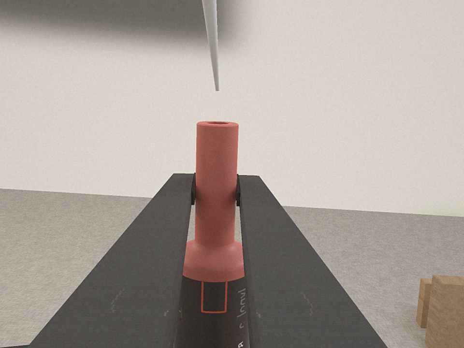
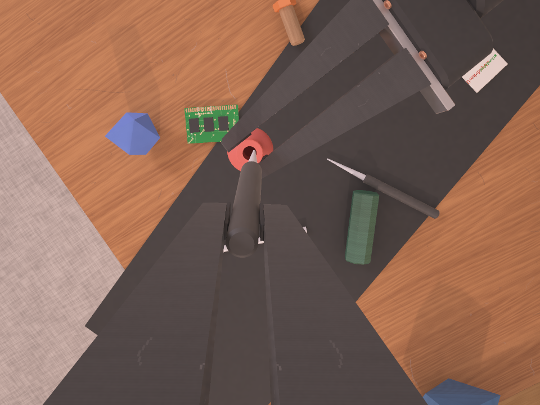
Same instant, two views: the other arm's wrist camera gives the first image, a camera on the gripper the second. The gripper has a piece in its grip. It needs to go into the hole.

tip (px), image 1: [217, 90]
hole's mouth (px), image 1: [217, 123]
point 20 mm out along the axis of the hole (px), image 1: [219, 59]
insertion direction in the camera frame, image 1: [-0.03, 0.97, 0.22]
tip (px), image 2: [254, 151]
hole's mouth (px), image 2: [249, 153]
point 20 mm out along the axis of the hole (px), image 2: [249, 154]
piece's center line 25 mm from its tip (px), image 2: [252, 163]
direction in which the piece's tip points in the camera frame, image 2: [0.01, -0.31, 0.95]
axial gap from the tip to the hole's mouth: 10 mm
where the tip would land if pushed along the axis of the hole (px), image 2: [254, 150]
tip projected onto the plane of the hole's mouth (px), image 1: [216, 123]
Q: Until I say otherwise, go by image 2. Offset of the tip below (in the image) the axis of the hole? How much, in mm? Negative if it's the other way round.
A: -1
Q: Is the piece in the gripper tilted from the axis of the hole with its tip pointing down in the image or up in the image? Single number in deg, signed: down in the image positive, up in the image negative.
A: -10.0
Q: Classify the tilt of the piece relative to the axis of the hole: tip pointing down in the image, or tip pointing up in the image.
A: up
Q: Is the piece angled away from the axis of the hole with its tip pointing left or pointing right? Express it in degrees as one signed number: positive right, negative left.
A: 1.7
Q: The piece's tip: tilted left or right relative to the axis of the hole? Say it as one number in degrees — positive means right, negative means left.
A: 1.7
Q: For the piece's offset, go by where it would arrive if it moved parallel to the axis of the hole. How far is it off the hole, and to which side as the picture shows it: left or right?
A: 2 mm to the right
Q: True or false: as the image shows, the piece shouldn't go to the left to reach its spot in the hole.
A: False
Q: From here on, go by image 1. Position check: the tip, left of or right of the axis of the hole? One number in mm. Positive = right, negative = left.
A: 0
